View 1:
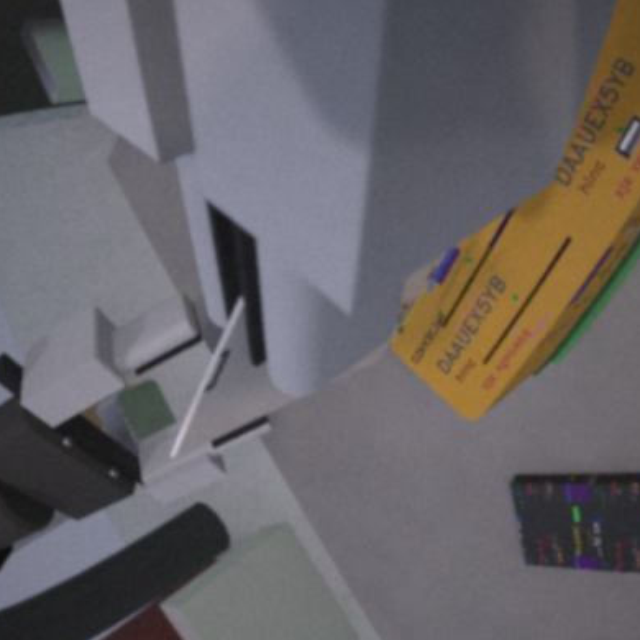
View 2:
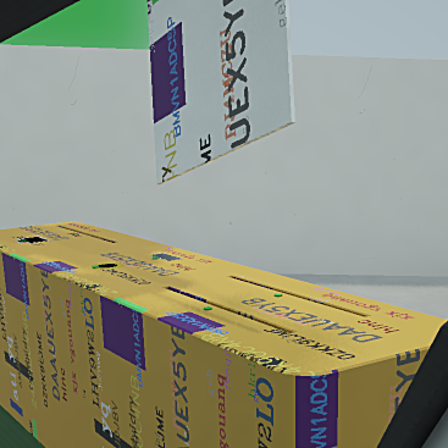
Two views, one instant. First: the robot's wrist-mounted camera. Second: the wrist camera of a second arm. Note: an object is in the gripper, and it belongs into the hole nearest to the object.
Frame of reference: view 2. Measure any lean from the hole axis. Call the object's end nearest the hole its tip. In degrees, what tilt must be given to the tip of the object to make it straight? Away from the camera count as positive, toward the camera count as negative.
+18°
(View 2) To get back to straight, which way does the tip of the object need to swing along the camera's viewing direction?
Away from the camera
